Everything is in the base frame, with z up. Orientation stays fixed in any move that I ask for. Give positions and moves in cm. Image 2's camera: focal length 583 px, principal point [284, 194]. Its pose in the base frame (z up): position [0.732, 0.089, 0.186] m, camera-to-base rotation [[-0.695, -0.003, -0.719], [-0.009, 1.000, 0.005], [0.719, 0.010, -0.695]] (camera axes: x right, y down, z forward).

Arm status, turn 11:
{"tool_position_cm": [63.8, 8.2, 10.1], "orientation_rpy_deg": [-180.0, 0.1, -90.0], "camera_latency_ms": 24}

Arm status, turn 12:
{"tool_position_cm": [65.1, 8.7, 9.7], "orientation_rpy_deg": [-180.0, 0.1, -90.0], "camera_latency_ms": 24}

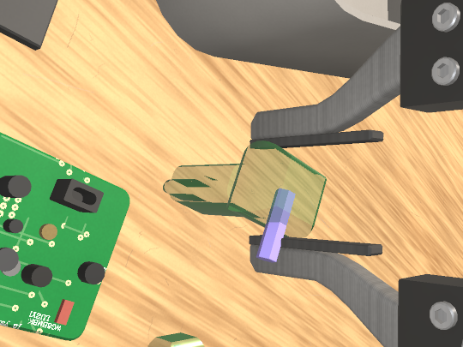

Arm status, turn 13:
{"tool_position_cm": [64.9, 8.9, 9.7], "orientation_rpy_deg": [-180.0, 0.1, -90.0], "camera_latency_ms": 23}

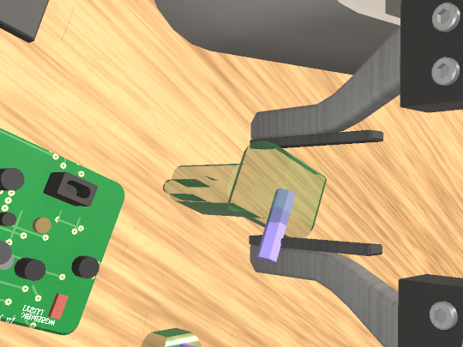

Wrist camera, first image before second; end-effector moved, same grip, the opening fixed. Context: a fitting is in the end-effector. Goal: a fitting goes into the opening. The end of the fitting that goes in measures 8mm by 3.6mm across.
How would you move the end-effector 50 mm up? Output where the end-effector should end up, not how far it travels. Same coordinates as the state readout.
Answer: [64.9, 8.9, 14.7]

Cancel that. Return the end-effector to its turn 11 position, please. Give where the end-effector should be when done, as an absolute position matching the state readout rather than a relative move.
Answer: [63.8, 8.2, 10.1]
